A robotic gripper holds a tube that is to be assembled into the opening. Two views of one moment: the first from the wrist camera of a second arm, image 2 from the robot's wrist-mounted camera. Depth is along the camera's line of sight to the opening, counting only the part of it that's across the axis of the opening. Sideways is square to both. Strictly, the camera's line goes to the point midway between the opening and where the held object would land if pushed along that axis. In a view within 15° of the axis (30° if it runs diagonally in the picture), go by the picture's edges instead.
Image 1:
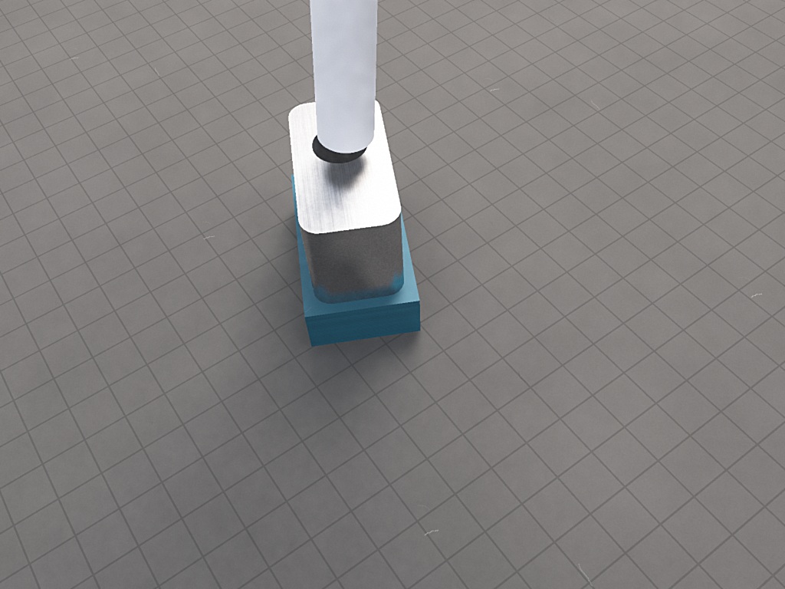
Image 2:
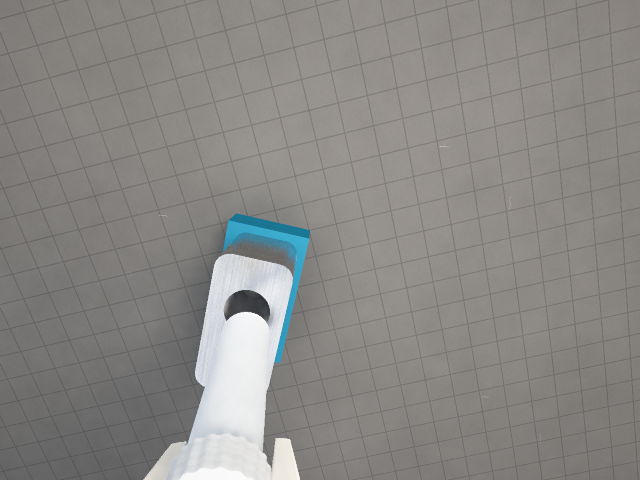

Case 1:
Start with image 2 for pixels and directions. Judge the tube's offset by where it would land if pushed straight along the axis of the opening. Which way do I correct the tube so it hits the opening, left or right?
left
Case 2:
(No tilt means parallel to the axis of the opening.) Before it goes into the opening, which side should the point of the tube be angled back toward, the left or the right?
It should be angled back toward the right.
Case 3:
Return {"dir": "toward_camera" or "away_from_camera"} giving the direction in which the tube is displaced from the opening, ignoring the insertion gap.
{"dir": "away_from_camera"}
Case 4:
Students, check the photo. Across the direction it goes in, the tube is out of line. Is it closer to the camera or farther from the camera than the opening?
Farther
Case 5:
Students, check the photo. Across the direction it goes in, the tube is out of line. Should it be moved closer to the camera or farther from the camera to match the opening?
Closer
